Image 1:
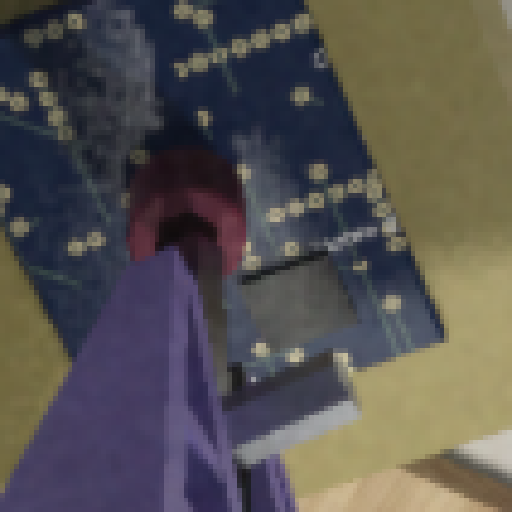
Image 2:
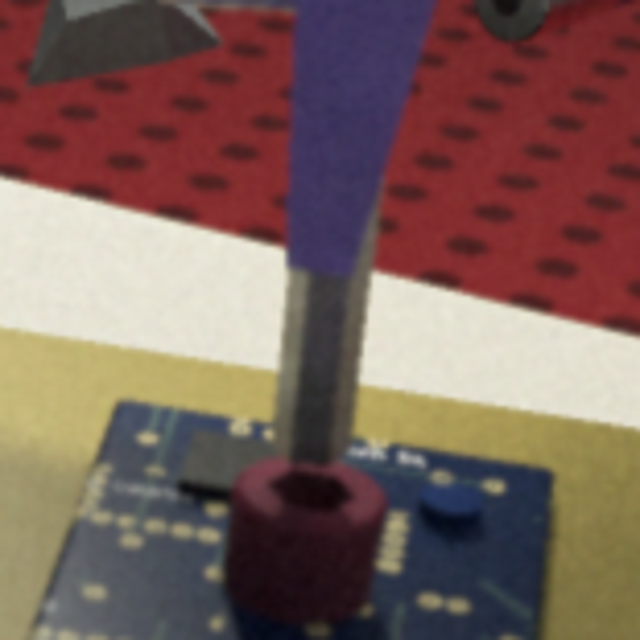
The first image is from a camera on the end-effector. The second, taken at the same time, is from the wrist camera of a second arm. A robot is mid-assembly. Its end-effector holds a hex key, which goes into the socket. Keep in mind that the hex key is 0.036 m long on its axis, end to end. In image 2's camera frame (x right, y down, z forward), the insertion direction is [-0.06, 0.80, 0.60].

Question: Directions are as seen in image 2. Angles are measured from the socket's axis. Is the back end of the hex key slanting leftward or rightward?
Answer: It slants leftward.

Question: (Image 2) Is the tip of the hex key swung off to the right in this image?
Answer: Yes.

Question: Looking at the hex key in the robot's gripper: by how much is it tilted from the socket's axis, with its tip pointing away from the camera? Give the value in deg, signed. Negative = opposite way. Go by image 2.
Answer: +6

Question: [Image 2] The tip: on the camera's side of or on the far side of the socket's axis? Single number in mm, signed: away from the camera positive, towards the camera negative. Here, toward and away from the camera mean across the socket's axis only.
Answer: +0.5
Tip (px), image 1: (195, 259)
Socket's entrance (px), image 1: (186, 240)
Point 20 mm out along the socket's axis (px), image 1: (187, 370)
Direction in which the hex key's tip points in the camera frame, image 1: [0.02, -0.40, 0.92]
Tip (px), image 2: (310, 449)
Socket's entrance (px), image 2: (311, 490)
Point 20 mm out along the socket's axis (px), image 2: (359, 207)
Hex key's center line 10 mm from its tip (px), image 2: (324, 317)
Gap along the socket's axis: 2.7 mm
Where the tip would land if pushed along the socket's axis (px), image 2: (304, 485)
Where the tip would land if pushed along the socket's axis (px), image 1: (195, 243)
